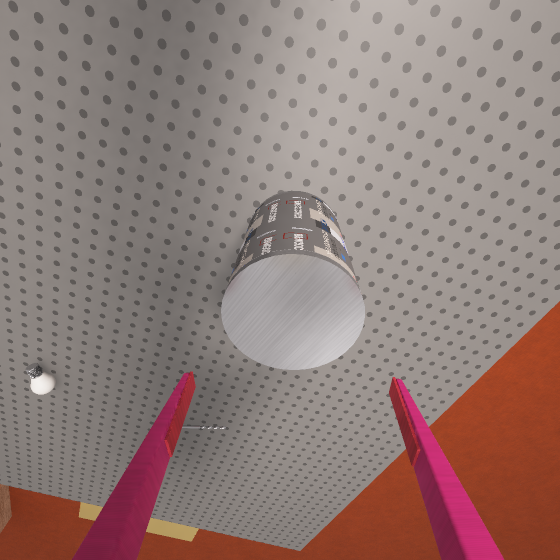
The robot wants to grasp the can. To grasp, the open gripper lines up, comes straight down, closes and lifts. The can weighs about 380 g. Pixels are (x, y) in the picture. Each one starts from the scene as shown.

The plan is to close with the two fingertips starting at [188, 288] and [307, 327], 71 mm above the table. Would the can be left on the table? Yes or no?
Yes

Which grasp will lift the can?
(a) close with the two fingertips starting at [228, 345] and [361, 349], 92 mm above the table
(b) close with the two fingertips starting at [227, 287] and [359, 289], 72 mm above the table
(b)

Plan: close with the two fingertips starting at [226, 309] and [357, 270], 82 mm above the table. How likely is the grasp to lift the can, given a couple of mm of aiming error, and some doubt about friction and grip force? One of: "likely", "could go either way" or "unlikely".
likely

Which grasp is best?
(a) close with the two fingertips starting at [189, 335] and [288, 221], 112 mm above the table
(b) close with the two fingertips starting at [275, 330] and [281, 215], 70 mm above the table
(b)
